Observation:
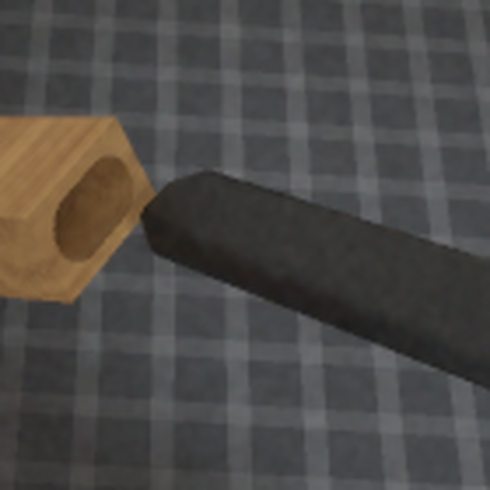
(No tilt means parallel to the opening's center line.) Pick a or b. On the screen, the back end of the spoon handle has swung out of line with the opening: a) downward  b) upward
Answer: a

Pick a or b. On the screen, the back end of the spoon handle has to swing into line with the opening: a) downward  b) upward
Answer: b

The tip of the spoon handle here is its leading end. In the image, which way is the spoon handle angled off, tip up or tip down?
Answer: Tip up

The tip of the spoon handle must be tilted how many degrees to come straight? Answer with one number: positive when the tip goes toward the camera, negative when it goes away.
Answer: +12°

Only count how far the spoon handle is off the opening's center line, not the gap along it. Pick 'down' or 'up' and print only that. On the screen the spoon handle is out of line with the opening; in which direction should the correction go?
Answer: down

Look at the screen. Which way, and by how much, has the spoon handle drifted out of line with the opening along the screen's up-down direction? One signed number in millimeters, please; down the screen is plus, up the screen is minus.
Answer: -1 mm

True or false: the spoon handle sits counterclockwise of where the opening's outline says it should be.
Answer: True.

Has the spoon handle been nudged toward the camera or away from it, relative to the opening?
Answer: Away from it
